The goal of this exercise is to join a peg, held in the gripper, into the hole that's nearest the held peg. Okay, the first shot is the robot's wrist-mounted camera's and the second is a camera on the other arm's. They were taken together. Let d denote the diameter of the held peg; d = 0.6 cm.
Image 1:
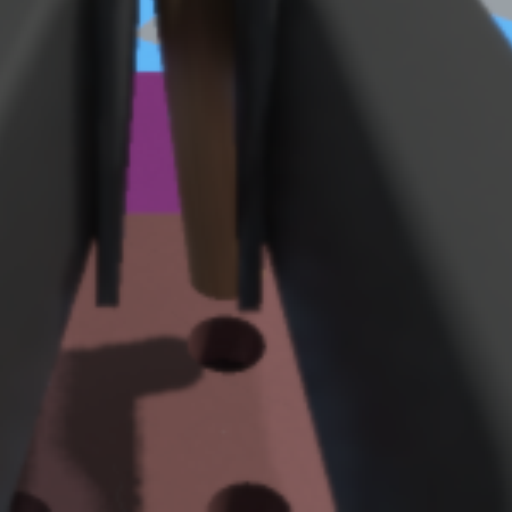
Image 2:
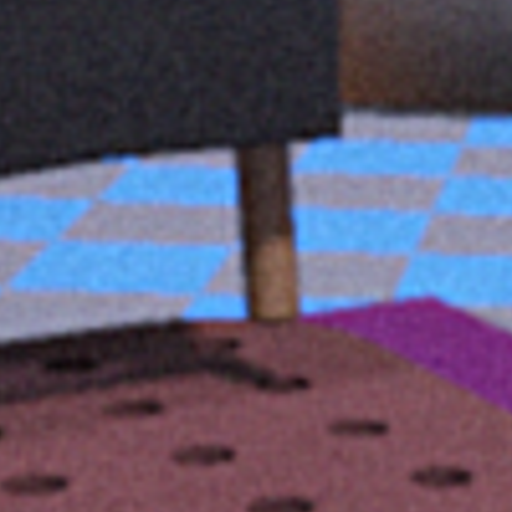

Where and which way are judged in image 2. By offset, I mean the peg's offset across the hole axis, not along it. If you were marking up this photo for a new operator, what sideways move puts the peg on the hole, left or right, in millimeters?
Right, 1 mm

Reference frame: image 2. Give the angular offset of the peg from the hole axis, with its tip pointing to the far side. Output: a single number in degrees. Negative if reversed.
-7

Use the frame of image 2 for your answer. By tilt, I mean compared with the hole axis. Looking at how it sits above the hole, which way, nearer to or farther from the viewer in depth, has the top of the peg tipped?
Away from the viewer

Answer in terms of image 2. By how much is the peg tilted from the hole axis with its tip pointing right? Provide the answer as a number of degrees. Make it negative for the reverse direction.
3
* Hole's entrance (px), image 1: (226, 344)
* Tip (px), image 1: (227, 281)
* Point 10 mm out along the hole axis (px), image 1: (230, 243)
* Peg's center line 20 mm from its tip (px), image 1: (202, 66)
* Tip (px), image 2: (273, 321)
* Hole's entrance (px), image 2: (283, 384)
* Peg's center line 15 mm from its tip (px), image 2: (263, 179)
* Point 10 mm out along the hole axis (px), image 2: (281, 294)
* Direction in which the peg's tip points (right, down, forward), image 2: [0.03, 0.97, 0.23]
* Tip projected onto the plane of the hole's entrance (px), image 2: (275, 385)
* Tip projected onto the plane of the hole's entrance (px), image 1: (225, 351)

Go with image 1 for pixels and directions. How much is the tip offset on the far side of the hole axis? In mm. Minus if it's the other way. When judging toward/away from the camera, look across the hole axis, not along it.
-1
